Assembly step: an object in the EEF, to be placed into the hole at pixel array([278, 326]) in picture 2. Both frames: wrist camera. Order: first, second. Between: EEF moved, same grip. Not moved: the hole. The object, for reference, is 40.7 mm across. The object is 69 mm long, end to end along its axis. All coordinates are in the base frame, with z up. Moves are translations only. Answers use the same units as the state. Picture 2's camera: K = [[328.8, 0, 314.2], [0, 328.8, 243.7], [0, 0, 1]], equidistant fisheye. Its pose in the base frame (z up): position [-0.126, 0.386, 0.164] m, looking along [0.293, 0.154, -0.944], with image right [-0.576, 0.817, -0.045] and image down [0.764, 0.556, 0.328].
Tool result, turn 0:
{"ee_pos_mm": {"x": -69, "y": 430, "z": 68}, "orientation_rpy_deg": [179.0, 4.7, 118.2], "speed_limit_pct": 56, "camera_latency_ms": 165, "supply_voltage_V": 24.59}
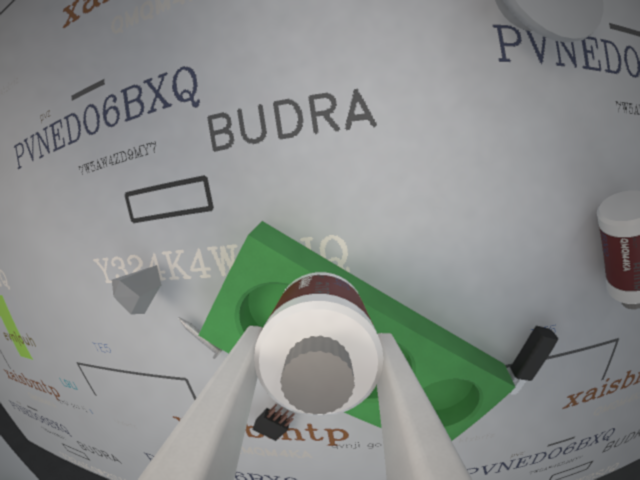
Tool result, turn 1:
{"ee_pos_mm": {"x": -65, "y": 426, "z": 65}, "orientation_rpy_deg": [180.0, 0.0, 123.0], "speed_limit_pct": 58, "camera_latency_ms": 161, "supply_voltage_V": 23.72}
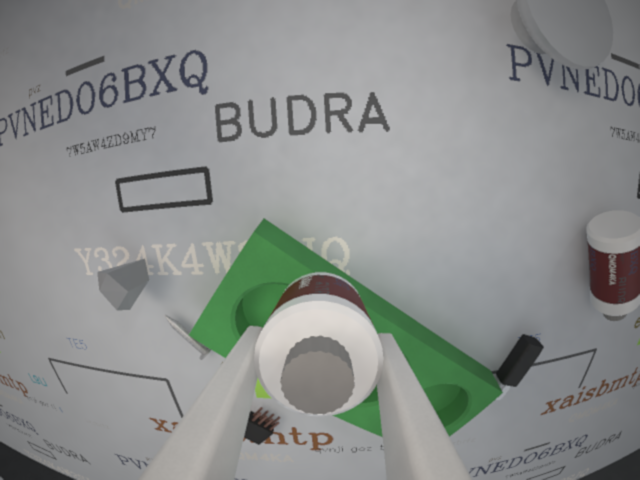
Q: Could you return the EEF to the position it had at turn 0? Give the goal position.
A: {"x": -69, "y": 430, "z": 68}
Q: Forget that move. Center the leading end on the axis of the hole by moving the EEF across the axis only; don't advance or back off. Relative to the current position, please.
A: {"x": 22, "y": -10, "z": 0}
